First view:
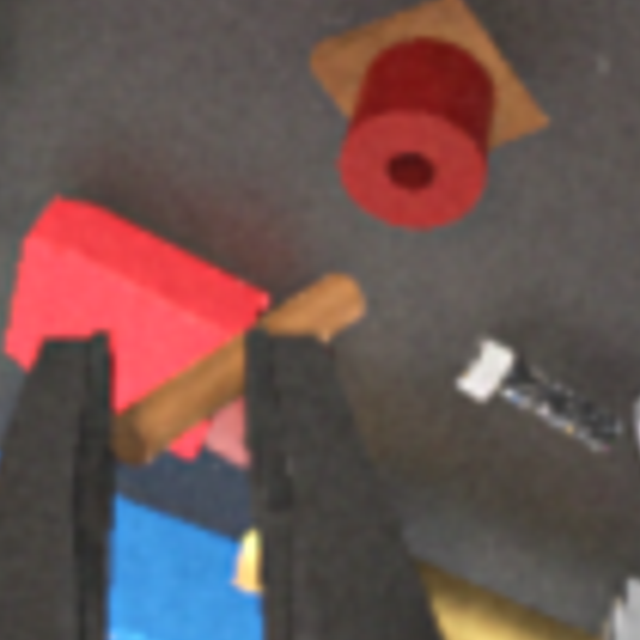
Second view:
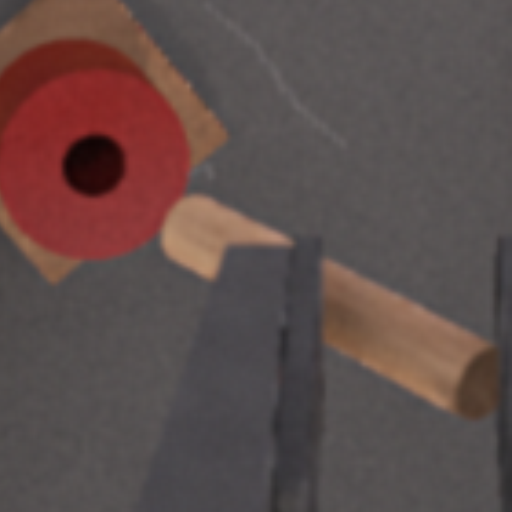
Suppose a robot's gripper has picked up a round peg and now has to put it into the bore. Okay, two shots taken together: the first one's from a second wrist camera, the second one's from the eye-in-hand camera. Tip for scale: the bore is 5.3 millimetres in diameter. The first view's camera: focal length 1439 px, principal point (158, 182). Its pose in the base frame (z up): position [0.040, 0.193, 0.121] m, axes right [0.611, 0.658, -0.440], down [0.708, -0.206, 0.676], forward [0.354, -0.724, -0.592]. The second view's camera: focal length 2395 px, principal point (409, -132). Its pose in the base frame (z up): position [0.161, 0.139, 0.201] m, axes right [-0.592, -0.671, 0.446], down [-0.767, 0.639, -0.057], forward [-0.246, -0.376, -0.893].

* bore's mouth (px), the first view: (411, 171)
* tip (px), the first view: (342, 297)
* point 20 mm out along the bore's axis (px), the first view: (385, 294)
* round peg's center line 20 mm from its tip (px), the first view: (206, 387)
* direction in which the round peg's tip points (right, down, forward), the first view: [0.68, -0.34, 0.65]
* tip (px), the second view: (189, 227)
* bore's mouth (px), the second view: (94, 165)
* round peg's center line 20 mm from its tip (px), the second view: (375, 326)
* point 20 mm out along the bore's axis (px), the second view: (132, 227)
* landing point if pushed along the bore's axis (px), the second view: (143, 162)
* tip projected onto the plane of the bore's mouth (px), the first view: (374, 166)
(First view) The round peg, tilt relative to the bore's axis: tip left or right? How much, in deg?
29° right
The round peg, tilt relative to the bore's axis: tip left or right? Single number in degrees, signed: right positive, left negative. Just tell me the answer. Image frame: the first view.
29
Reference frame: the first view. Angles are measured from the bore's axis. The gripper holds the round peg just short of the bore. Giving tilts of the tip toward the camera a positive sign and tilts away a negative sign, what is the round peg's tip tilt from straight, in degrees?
-6°
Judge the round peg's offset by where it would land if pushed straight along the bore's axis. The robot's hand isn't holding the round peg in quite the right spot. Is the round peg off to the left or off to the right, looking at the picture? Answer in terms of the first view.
It's off to the left.
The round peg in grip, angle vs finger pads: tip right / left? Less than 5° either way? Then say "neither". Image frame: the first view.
right
